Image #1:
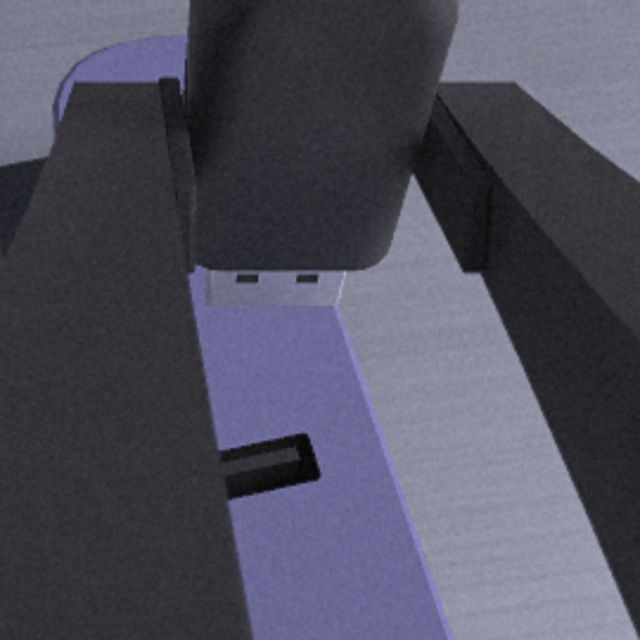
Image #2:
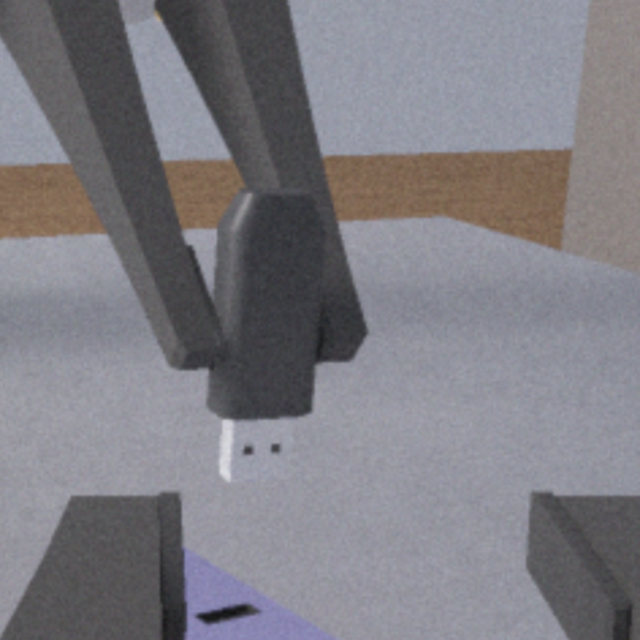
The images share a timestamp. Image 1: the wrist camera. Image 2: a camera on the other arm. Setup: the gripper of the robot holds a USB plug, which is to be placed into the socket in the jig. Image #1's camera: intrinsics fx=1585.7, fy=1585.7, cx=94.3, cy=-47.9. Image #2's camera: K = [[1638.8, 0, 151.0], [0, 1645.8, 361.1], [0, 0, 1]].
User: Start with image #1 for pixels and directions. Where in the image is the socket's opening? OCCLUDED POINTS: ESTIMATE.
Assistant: [256, 468]
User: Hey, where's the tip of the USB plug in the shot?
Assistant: [270, 285]
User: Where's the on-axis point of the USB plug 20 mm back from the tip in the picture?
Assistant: [290, 171]
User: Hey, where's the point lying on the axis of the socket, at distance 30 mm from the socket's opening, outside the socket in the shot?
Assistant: [283, 342]
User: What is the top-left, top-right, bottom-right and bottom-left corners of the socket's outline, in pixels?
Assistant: [190, 457], [307, 431], [322, 479], [203, 506]
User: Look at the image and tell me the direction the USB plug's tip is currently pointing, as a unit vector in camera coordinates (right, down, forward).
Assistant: [0.00, 0.63, 0.78]
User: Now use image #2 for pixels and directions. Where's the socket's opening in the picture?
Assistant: [227, 613]
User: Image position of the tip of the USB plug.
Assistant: [254, 476]
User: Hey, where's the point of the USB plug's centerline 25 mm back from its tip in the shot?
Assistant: [264, 338]
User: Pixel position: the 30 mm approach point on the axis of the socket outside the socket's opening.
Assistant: [237, 459]
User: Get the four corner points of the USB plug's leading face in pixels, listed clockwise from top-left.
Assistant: [218, 474], [280, 469], [290, 477], [228, 482]
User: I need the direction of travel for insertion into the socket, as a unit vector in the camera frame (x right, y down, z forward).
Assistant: [-0.05, 0.96, 0.26]
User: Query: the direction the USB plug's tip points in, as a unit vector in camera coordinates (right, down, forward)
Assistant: [-0.05, 0.96, 0.27]
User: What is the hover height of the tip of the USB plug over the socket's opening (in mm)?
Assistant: 28.8
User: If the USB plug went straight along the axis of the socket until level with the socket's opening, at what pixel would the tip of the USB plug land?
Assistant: [244, 627]
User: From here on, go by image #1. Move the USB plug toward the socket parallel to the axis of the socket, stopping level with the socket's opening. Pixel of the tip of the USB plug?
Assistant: [246, 410]
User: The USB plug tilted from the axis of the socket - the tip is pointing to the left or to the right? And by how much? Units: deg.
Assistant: 0°
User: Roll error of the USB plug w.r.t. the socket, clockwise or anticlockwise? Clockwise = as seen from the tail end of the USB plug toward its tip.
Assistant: clockwise
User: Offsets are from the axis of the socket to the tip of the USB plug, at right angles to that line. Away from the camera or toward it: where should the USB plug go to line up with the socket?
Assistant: Toward it
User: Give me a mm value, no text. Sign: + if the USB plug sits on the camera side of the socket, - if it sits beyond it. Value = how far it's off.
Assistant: -5.8
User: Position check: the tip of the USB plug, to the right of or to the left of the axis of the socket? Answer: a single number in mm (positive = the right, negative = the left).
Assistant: -2.2
